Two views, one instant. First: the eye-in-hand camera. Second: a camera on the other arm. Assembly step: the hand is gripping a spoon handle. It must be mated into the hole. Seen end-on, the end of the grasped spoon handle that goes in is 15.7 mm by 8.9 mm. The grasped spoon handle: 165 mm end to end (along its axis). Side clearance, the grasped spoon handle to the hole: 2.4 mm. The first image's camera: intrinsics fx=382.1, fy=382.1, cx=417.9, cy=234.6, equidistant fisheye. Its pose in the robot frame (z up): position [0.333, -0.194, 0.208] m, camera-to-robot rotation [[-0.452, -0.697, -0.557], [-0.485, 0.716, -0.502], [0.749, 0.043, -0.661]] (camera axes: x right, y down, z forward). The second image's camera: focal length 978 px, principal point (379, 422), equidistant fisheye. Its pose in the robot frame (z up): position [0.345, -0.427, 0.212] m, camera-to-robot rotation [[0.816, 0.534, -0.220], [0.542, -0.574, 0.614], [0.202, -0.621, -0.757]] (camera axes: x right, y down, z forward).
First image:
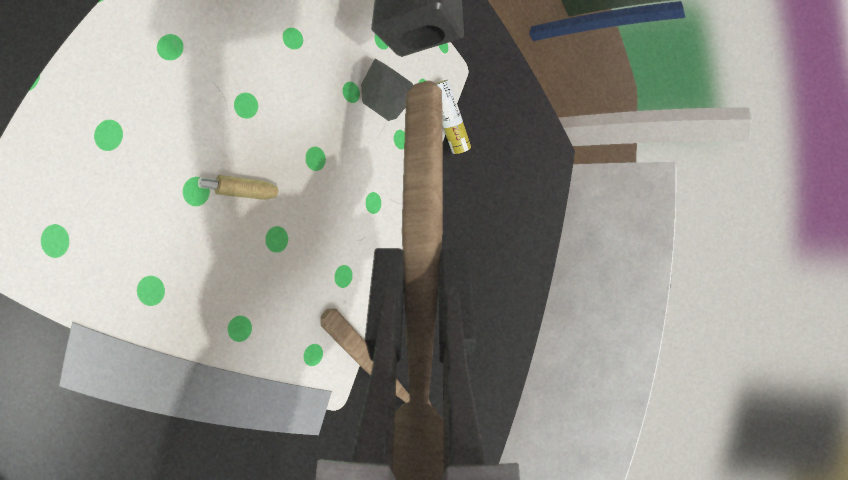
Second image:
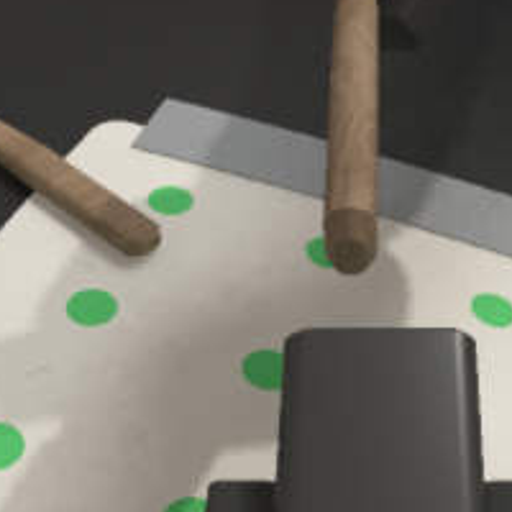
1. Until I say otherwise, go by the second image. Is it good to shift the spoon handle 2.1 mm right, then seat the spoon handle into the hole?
Yes. It's already straight, so go ahead.
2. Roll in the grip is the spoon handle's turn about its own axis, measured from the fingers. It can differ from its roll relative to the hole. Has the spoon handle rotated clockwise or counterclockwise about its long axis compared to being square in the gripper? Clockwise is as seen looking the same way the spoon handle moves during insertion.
counterclockwise
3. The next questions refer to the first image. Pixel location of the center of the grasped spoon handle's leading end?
(423, 85)
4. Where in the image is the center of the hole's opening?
(422, 37)
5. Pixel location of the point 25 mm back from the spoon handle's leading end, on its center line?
(423, 138)
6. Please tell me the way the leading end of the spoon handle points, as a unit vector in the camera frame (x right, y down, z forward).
[0.02, -0.98, 0.19]
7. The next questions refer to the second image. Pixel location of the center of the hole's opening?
(360, 386)
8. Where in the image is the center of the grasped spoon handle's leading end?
(349, 257)
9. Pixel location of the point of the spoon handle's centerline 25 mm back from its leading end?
(352, 152)
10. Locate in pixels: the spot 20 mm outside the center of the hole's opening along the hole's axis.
(362, 281)
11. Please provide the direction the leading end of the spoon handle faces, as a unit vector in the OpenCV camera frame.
[0.00, 0.86, -0.50]
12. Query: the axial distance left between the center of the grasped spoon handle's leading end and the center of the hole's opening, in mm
25.1
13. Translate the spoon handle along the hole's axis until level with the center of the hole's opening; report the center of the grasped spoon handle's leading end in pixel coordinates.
(347, 386)
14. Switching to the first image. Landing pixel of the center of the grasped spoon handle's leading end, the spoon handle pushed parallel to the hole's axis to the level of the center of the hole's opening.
(424, 40)
